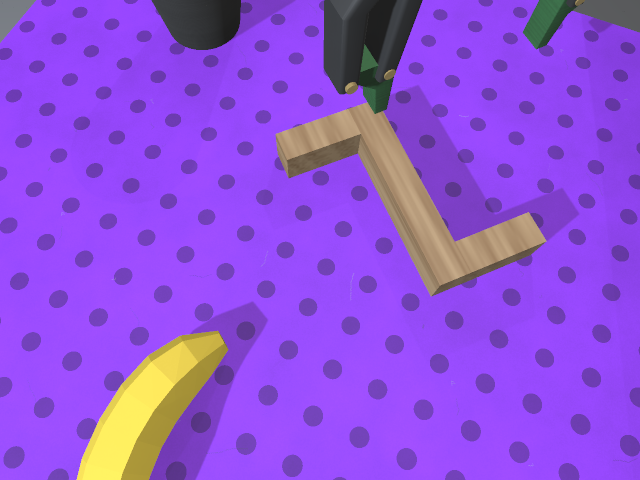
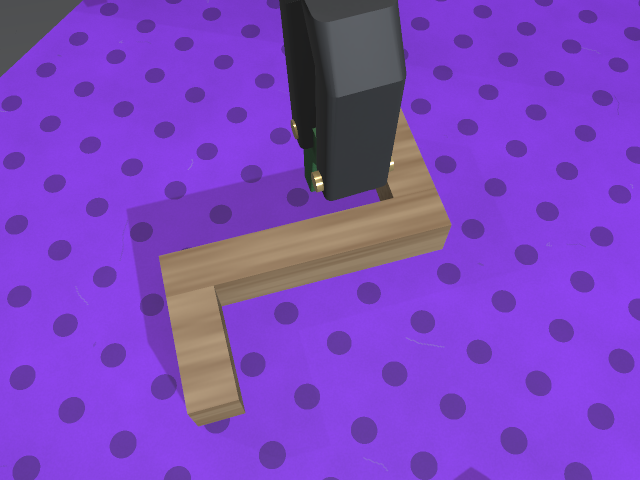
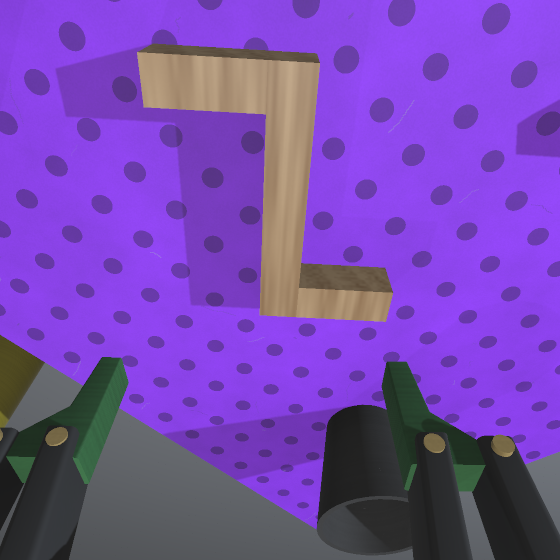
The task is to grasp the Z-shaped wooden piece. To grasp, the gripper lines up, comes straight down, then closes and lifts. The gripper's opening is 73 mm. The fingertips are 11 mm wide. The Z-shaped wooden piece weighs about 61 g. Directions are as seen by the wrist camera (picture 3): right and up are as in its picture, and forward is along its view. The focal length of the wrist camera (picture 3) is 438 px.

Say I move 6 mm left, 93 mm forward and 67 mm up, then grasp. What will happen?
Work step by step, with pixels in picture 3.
Open fingertips: (179, 196) and (327, 198)
Their height above the table: 4 mm
Way in: clear.
The fingers overlap it by 19 mm from their tips.
Width at the pads: 19 mm
Once gripped, the pads press on it head-on.
Weight: about 61 g
Center of mass: (284, 200), 2 mm horizontally from the middle of where it's gripped
The pads can hold that.
Answer: It's held firmly, and lifts cleanly.

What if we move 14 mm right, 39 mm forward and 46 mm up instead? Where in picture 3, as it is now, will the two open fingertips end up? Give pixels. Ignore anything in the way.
(199, 226) and (396, 228)
